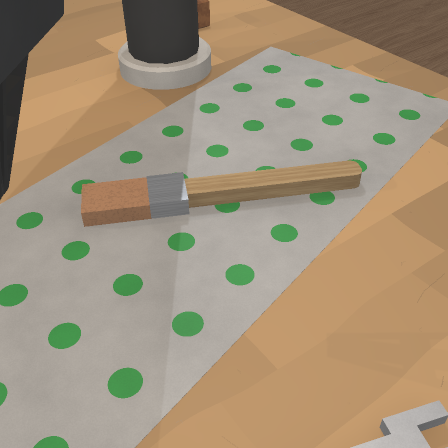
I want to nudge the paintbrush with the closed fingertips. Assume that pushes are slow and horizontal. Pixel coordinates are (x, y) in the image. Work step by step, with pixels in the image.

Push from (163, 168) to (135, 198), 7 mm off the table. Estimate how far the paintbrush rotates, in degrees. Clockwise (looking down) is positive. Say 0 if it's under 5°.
Center of mass: (206, 190)
Looking along the push, its line passes 40 mm right of the center of mass.
Pushing on the right turns it counterclockwise.
Answer: -13
